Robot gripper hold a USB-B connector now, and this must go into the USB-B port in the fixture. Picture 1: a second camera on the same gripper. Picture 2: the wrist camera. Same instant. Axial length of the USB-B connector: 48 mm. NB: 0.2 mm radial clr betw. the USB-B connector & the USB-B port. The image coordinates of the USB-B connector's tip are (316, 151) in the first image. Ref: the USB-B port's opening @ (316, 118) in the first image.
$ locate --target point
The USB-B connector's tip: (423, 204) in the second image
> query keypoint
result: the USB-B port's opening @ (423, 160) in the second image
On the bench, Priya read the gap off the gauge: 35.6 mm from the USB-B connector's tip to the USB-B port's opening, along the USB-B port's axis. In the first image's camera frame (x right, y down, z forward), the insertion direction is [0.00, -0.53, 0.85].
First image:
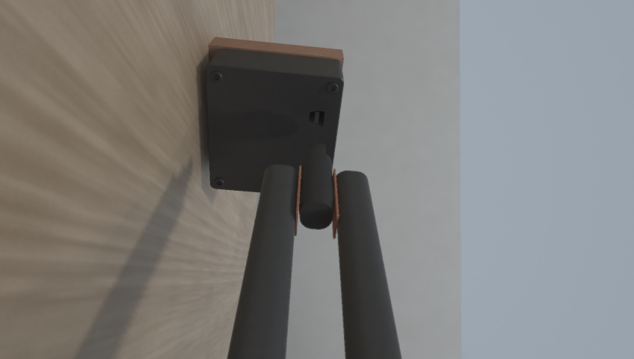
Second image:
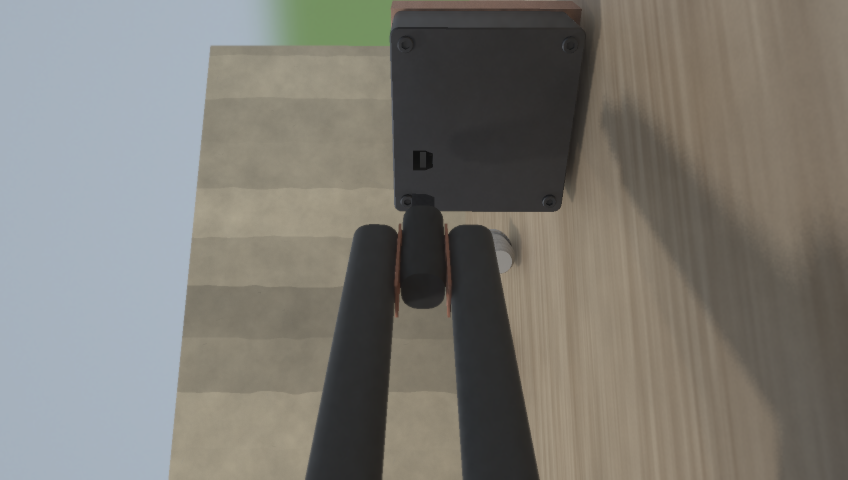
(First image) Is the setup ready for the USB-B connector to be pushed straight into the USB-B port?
Yes. It's lined up and straight, so push it straight in.
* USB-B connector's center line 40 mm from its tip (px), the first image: (316, 202)
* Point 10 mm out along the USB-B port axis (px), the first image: (316, 126)
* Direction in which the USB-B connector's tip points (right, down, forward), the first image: [0.00, -0.53, 0.85]
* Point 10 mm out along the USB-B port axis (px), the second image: (423, 171)
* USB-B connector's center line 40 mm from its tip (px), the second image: (422, 273)
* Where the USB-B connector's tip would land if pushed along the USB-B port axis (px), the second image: (423, 160)
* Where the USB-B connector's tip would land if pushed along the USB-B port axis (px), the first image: (316, 118)
